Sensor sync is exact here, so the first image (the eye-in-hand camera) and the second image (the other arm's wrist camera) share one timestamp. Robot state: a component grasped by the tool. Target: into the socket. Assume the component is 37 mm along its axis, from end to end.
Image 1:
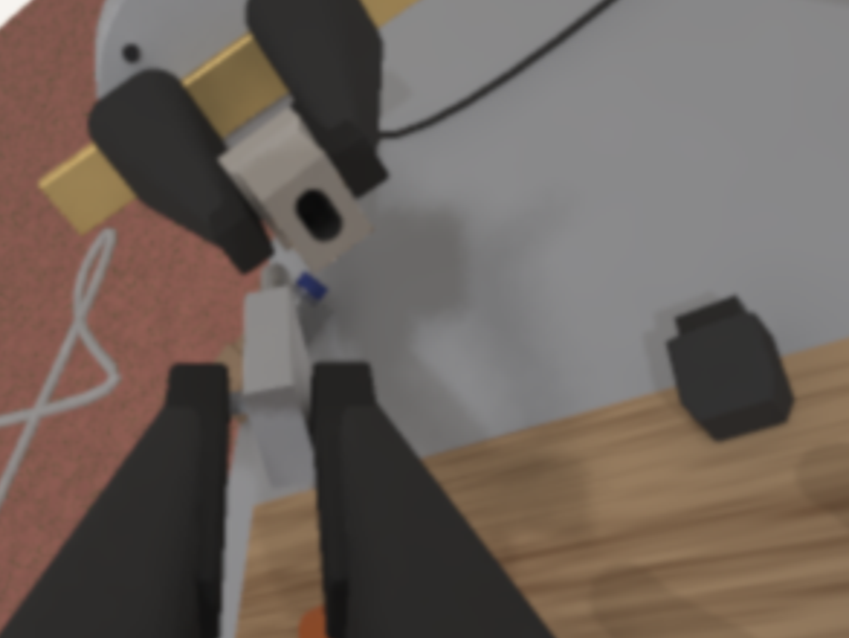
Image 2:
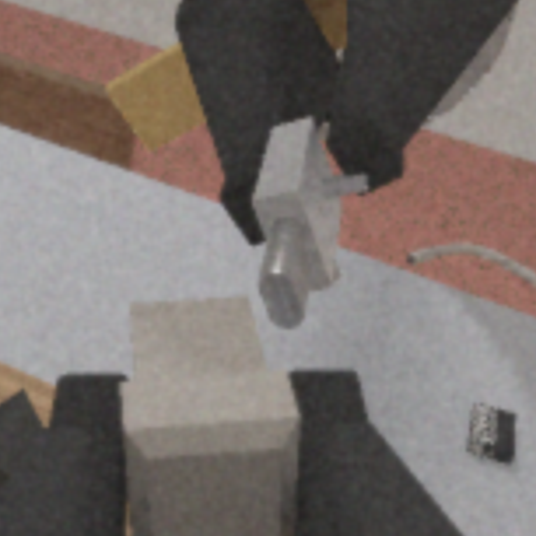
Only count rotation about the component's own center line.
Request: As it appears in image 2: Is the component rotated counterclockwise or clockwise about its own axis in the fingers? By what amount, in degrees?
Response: clockwise, 13 degrees
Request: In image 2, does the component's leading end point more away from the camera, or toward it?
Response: toward
